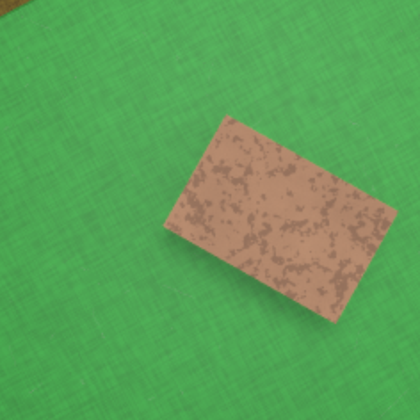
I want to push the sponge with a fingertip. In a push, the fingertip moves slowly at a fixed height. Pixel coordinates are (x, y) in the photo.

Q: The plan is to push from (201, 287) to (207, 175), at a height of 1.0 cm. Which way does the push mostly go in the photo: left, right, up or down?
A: up

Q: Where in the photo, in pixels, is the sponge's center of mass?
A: (279, 218)

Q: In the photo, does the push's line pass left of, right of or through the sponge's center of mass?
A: Left of it

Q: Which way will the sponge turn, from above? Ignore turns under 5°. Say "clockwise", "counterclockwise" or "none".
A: clockwise
